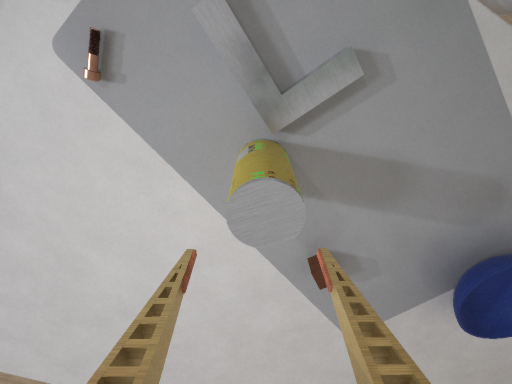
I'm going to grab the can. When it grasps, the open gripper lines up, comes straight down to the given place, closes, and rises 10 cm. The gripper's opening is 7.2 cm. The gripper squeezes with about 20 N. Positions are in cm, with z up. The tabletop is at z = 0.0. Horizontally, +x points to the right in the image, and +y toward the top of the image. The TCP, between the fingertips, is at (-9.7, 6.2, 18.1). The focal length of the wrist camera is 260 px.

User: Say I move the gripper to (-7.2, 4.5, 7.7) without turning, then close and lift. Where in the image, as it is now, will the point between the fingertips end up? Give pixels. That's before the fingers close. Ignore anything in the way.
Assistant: (281, 197)

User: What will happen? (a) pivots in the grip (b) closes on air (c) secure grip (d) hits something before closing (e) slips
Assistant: d
